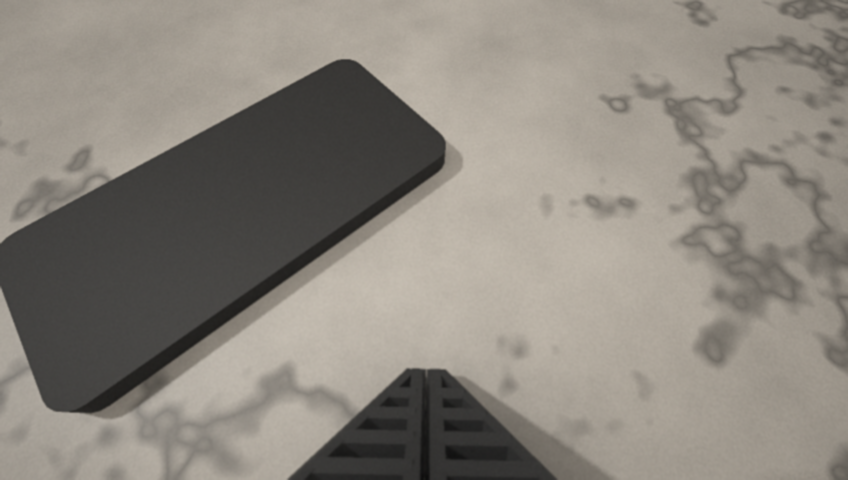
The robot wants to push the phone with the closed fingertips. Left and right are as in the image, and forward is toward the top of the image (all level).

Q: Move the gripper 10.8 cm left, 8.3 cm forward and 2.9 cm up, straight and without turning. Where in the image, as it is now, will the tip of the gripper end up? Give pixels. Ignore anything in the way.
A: (73, 77)

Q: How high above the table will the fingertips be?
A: 3.3 cm

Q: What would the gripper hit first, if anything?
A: Nothing
